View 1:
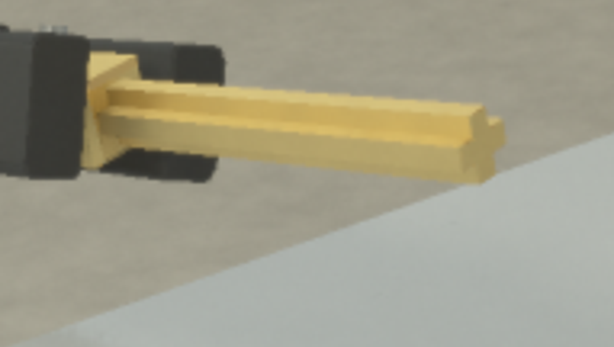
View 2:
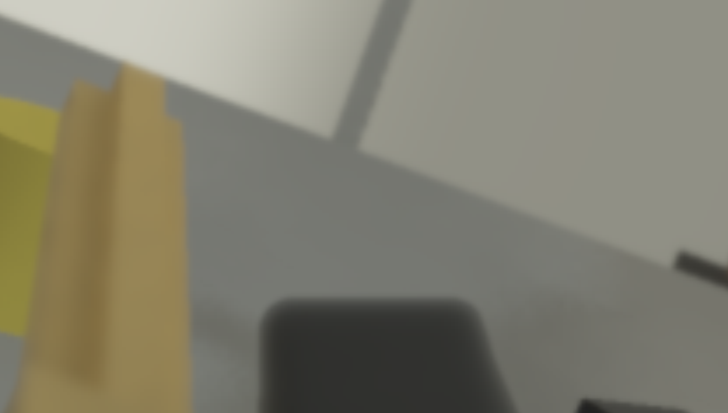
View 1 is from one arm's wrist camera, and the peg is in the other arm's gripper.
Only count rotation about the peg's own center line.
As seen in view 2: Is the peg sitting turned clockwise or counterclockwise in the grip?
Clockwise
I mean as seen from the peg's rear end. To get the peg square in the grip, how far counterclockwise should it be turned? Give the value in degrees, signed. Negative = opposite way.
24.2
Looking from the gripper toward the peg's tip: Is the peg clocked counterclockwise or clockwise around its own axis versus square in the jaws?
Clockwise
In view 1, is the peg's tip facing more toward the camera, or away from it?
Toward
